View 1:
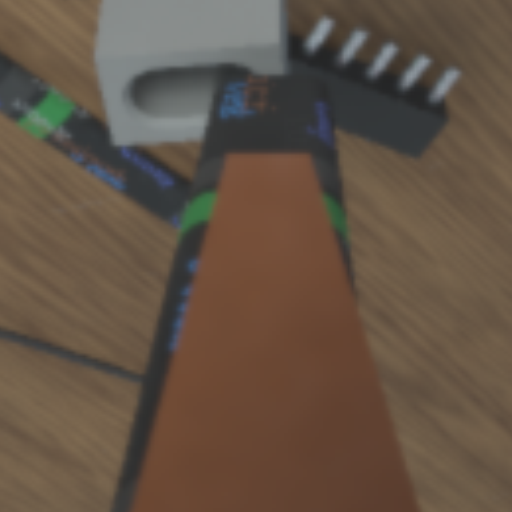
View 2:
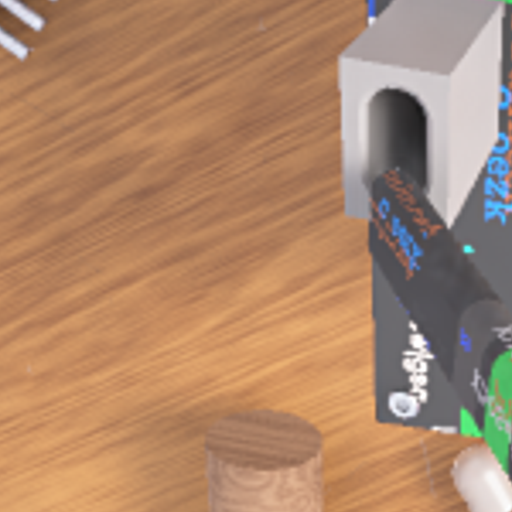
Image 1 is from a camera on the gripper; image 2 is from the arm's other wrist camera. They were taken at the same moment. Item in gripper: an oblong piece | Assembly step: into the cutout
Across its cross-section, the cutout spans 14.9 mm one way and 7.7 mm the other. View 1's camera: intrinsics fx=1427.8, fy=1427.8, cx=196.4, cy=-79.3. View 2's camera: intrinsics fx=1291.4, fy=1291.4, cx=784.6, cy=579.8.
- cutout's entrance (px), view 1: (194, 96)
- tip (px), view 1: (272, 101)
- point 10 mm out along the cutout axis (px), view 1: (191, 159)
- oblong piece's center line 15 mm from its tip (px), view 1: (270, 134)
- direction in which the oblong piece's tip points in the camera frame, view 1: [0.07, -0.10, 0.99]
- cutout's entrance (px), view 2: (395, 148)
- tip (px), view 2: (392, 217)
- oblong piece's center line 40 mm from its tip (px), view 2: (496, 373)
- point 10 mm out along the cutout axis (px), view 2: (375, 176)
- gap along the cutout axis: 1.7 mm
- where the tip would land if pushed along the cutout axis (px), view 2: (395, 212)
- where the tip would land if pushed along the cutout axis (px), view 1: (271, 90)
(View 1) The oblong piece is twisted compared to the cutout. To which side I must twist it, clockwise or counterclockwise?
Counterclockwise
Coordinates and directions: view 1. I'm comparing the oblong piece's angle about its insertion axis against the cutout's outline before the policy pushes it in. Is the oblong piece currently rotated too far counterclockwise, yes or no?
No.
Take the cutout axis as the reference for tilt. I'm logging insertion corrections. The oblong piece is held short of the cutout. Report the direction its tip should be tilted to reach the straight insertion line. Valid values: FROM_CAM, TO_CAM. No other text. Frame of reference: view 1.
TO_CAM
